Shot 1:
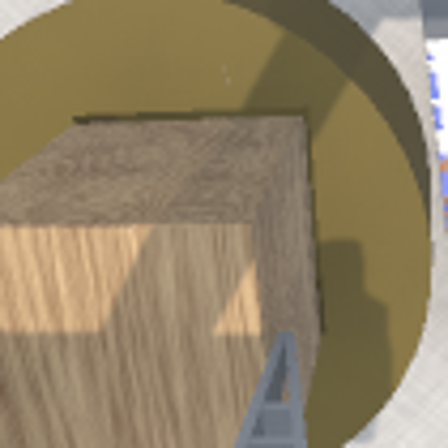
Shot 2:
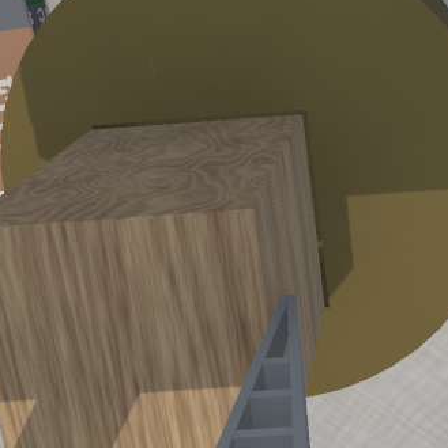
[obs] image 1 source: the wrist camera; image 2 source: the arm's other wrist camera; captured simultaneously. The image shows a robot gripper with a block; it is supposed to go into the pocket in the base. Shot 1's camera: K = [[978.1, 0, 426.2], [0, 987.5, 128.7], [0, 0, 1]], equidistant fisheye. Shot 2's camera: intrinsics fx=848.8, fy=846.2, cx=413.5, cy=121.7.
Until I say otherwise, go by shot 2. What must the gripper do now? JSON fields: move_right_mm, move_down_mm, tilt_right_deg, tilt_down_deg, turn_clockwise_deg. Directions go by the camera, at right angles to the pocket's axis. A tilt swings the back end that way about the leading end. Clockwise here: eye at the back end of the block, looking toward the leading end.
{"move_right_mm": 0.0, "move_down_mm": 0.5, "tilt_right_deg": 0, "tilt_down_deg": 0, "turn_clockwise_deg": 0}
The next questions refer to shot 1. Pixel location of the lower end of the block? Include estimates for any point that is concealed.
[197, 233]
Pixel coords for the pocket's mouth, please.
[199, 227]
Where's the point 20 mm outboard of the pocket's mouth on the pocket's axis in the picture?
[180, 259]
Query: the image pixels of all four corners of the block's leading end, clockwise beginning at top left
[73, 123], [303, 115], [320, 337], [106, 337]
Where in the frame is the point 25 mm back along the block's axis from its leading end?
[172, 274]
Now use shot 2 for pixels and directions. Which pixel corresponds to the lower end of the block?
[211, 220]
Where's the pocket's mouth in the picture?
[213, 218]
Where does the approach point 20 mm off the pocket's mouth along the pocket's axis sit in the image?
[195, 248]
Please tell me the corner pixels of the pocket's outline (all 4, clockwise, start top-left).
[91, 125], [307, 109], [329, 307], [127, 320]
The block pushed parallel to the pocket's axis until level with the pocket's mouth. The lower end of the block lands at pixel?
[213, 217]
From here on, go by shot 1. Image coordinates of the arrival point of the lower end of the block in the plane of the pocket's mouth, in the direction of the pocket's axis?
[199, 229]
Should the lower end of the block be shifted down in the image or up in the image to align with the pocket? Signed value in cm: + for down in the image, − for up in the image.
-0.05
